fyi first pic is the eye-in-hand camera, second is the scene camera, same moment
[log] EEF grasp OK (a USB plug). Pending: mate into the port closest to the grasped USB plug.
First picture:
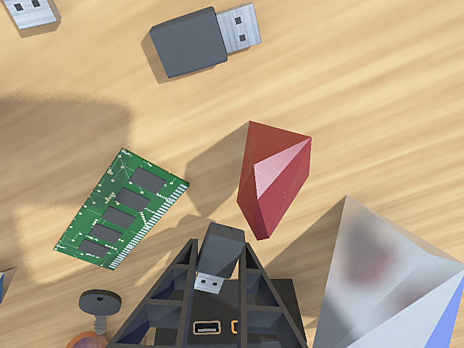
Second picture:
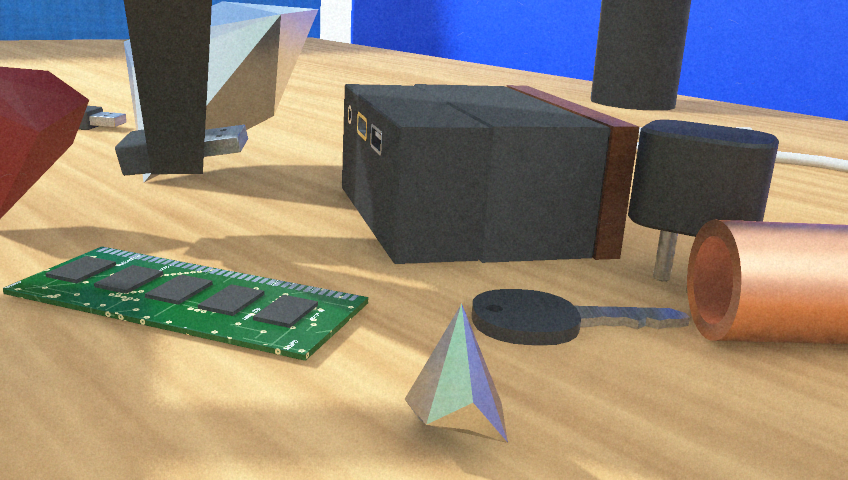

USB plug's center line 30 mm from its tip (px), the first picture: [225, 237]
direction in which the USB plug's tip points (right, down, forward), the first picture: [-0.31, 0.86, 0.41]
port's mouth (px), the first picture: [206, 327]
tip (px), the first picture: [205, 287]
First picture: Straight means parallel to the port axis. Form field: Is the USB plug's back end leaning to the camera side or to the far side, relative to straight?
The back end leans 12° to the far side.
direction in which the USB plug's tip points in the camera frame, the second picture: [0.99, -0.12, -0.03]
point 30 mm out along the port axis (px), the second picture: [272, 138]
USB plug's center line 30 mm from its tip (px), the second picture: [137, 151]
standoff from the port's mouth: 38.1 mm
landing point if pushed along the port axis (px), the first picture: [204, 328]
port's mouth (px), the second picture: [376, 139]
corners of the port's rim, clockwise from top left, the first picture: [195, 323], [218, 322], [218, 332], [194, 332]
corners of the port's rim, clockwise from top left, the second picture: [371, 126], [381, 134], [380, 152], [371, 143]
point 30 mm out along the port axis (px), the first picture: [208, 296]
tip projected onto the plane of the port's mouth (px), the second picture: [377, 138]
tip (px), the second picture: [243, 138]
